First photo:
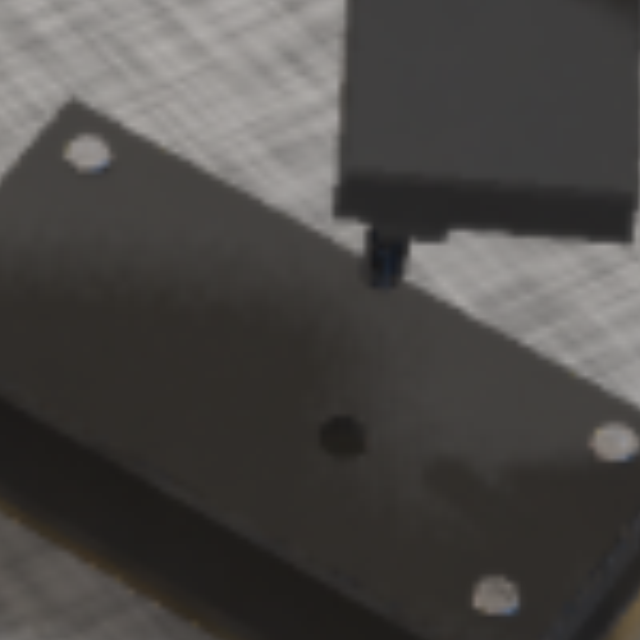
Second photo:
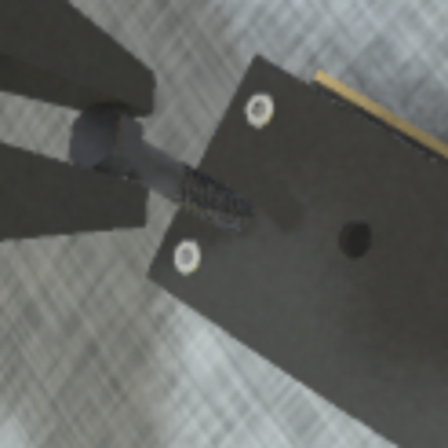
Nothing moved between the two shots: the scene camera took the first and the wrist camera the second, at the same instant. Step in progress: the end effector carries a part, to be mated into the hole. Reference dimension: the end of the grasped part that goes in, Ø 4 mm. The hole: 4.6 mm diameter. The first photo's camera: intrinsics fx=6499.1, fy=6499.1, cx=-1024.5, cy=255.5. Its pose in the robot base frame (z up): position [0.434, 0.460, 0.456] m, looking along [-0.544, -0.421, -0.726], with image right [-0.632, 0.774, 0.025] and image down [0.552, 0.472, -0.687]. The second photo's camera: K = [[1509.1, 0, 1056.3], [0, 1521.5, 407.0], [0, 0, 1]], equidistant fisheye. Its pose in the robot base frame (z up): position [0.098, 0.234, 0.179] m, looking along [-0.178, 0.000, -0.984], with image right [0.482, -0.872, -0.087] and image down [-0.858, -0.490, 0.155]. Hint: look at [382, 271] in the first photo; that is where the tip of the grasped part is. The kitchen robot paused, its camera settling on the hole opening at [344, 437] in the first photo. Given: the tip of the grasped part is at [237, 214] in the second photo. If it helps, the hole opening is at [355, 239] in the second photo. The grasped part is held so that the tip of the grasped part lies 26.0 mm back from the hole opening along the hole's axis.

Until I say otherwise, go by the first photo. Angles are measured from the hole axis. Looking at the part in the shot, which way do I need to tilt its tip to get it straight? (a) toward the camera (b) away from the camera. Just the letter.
a
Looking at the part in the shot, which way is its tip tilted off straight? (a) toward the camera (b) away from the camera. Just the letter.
b
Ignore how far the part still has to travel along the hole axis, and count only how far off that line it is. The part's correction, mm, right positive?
-1.1 mm
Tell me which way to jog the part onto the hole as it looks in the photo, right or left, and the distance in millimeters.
Left, 1.1 millimeters
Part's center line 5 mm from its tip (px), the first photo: [386, 245]
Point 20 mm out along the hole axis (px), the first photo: [363, 311]
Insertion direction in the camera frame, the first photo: [0.09, 0.58, 0.81]
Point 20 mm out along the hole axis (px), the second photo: [274, 219]
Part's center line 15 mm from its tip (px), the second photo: [162, 173]
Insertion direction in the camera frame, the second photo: [0.00, 0.00, 1.00]
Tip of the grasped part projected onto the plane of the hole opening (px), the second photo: [346, 240]
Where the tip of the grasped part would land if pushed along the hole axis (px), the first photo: [357, 437]
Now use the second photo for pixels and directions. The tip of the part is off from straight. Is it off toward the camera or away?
toward
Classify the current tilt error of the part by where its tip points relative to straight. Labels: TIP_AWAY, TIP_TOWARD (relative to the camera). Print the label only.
TIP_TOWARD
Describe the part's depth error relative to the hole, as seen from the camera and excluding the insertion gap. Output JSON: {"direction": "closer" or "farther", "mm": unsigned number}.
{"direction": "farther", "mm": 1.1}
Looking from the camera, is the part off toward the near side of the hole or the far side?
Far side
